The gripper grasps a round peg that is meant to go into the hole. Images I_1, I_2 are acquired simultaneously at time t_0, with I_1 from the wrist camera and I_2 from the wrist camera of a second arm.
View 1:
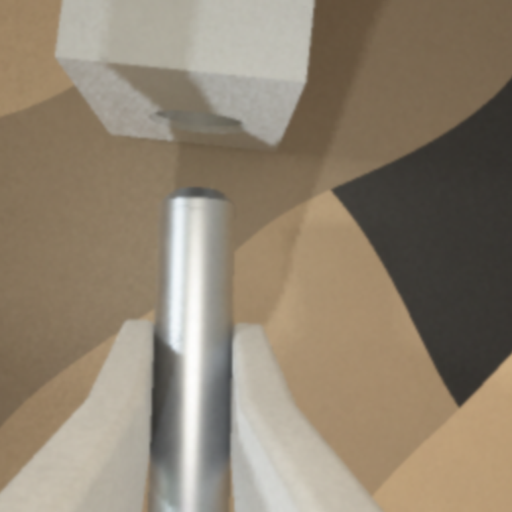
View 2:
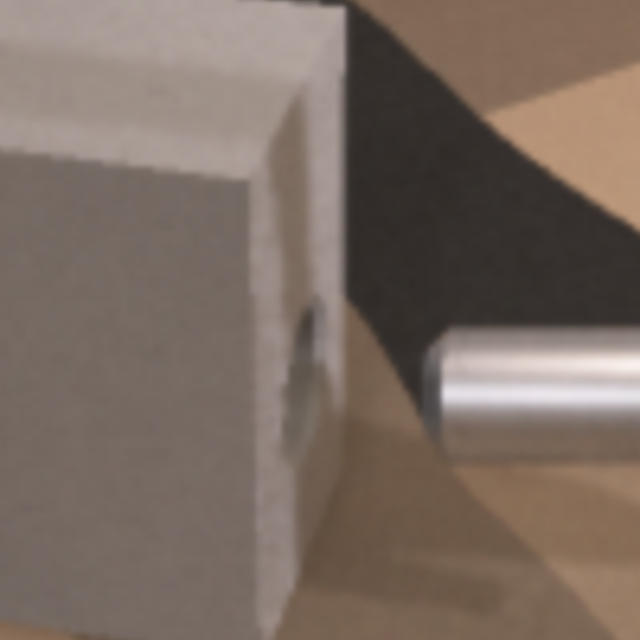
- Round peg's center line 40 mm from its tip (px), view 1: [189, 492]
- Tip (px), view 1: [197, 192]
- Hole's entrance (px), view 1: [198, 122]
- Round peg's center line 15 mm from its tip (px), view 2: [616, 397]
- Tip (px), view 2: [428, 395]
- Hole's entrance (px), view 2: [306, 382]
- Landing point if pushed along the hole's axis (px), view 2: [309, 378]
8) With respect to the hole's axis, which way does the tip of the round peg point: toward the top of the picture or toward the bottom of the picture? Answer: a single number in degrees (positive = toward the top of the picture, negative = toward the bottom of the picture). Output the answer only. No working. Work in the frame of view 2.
-7
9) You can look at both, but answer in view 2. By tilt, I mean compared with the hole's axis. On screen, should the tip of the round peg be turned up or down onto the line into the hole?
up
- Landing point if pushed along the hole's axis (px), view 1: [205, 123]
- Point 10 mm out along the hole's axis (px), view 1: [190, 192]
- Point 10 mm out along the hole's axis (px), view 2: [427, 399]
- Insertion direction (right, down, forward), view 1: [0.11, -0.99, 0.09]
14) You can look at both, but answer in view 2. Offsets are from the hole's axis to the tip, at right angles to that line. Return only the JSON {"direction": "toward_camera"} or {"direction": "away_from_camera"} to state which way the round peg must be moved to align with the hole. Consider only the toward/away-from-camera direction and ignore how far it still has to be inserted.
{"direction": "toward_camera"}
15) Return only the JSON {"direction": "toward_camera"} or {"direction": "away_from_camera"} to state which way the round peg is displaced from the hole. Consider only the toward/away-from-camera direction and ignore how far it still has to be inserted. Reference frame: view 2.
{"direction": "away_from_camera"}
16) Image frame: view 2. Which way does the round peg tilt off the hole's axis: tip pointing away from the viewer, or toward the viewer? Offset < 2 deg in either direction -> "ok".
ok
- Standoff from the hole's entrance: 9.9 mm
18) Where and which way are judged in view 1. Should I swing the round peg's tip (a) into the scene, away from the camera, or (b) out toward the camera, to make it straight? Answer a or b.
b
